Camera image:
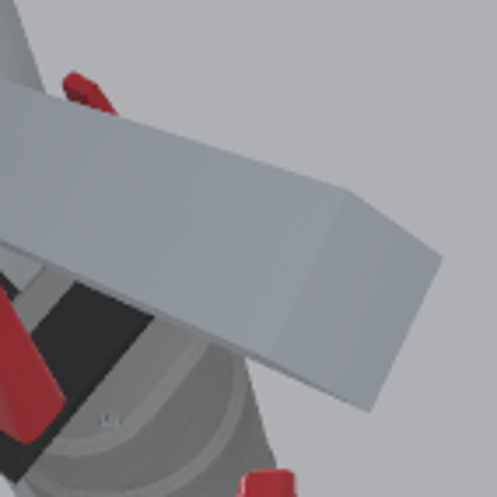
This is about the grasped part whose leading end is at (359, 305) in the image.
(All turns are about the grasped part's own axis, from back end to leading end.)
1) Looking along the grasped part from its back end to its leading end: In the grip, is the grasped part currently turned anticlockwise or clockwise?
Clockwise

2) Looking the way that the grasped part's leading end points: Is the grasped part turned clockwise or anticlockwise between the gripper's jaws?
Clockwise

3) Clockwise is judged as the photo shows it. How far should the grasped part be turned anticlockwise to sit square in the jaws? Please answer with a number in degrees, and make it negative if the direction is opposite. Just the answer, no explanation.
-20
